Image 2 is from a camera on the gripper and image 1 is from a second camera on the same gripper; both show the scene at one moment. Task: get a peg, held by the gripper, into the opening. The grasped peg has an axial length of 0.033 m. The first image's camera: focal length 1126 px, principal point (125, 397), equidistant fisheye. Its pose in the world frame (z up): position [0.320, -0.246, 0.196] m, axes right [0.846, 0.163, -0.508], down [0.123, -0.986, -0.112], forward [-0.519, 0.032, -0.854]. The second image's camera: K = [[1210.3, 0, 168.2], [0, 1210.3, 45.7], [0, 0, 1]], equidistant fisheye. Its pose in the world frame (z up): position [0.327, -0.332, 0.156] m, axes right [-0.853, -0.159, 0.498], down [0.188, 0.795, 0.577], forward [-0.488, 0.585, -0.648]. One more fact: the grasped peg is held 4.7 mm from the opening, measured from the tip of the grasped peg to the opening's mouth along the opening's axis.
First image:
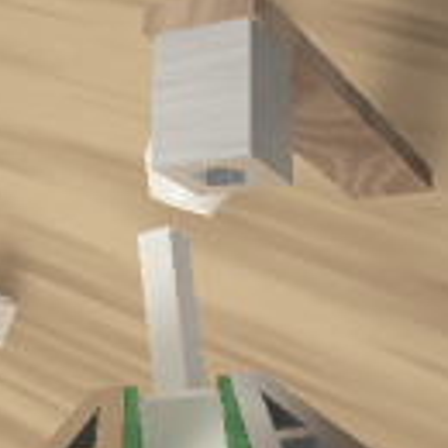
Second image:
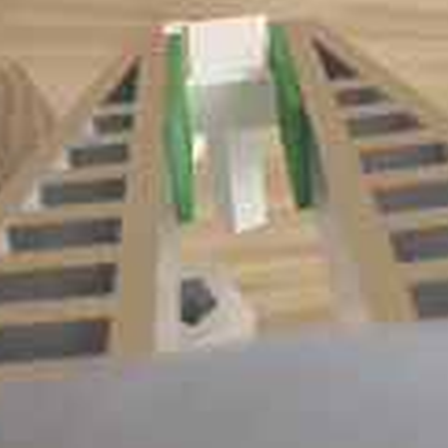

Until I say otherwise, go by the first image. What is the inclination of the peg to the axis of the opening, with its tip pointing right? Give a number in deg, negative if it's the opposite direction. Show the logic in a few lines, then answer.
Tip at (160, 234)
20 mm back along its center line: (176, 378)
If it were straight, that would be at (156, 380)
The difference has a component of 19.8 px right
At about 7.6 px/mm, that's 19.8 / 7.6 = 2.6 mm
Its back end leans asin(2.6 / 20) = 7° that way, so its tip points left
So: -7
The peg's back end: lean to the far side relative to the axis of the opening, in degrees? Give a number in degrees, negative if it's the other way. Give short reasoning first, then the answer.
If it were straight, the peg would be seen about 75° from end-on
It's seen about 71° from end-on
Its back end leans 75 - 71 = 4° to the near side, so its tip points to the far side
So: -4
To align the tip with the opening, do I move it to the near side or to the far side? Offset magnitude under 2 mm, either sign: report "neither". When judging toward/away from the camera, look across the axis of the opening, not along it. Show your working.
The first image: tip at (160, 234), opening at (222, 176)
The second image: tip at (242, 214), opening at (186, 300)
Let g be the gap along the axis, d the offset away from the first image's camera, and s the offset to the right in the first image
s ≈ -8.1 mm
In the first image it looks 7.8 mm out along the axis: 0.95 g + 0.31 d + 0.01 s = 7.8
In the second image it looks 12.3 mm out along the axis: 0.6 g + 0.79 d - 0.07 s = 12.3
Solving: g = 4.6 mm, d = 11.4 mm
So: Near side
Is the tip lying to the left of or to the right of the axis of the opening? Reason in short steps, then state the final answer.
Tip at (160, 234), opening at (222, 176)
Gap along the axis ≈ 4.7 mm
Pushed straight in, it lands at (160, 200)
Its miss has a component of 61.7 px left
Scale that way ≈ 7.62 px/mm
Offset = 61.7 / 7.62 = 8.1 mm
So: Left
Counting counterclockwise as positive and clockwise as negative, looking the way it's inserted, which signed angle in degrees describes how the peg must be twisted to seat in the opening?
27°
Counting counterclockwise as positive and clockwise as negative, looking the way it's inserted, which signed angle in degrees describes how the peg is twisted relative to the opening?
-27°
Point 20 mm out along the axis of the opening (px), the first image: (221, 332)
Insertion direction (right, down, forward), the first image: [0.03, -0.99, 0.11]
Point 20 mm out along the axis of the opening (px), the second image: (192, 201)
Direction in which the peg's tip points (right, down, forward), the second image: [0.11, 0.71, 0.70]
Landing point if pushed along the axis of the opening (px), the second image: (240, 236)
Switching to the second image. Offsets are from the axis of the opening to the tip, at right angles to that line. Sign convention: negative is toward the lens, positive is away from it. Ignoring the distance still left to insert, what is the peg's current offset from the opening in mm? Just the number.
12.1
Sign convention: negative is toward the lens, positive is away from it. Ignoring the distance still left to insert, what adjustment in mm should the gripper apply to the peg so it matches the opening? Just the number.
-12.1
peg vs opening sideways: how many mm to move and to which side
6.6 mm, left
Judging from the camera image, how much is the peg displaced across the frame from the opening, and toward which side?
6.6 mm toward the right
